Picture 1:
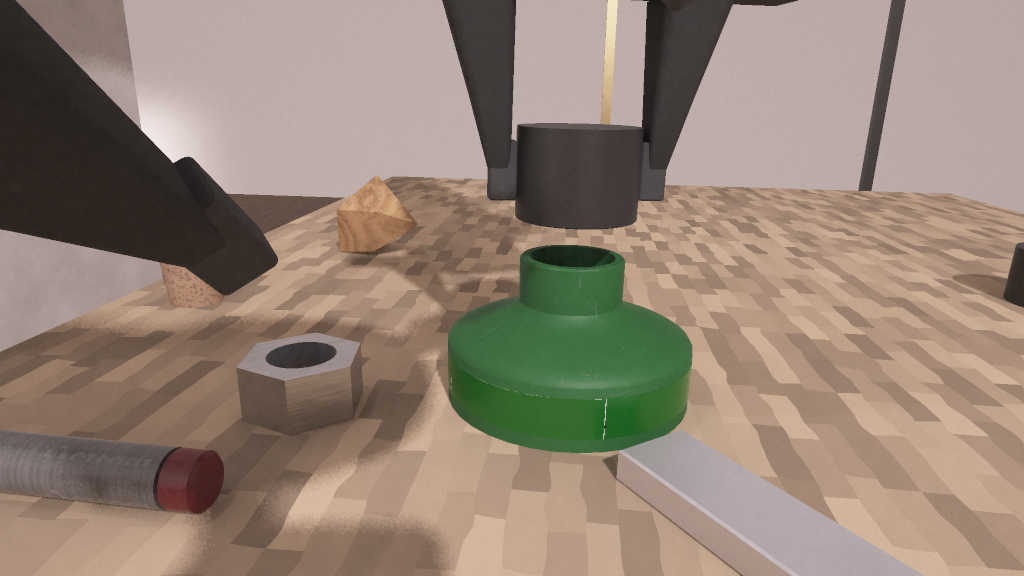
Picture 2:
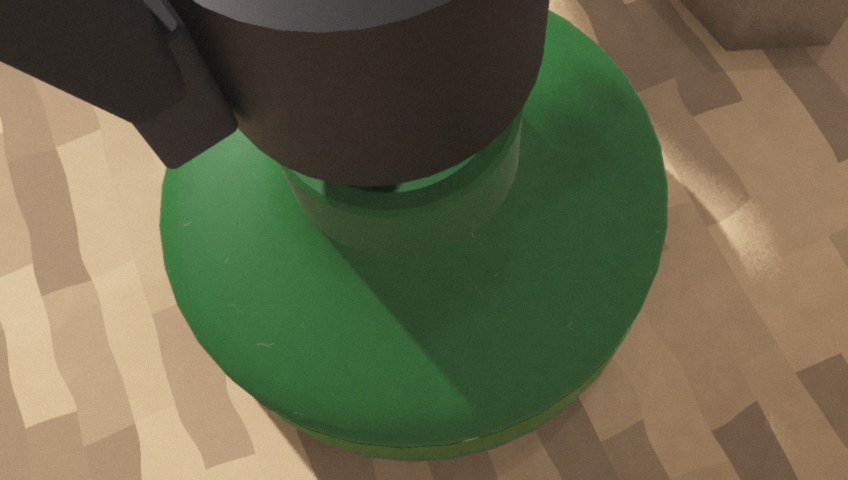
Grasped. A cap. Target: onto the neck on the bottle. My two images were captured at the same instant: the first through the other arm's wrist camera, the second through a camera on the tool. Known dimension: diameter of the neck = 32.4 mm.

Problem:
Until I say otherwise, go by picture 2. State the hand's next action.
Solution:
It's lined up and straight, so slide it straight on.
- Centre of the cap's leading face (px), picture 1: [575, 217]
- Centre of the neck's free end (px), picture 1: [572, 256]
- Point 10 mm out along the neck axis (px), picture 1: [573, 224]
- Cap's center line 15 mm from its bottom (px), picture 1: [577, 167]
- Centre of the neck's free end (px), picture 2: [391, 94]
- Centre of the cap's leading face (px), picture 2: [377, 36]
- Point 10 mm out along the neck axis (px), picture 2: [382, 48]
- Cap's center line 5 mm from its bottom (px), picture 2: [371, 8]
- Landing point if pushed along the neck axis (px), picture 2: [388, 94]
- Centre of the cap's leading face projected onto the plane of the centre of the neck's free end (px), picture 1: [573, 256]
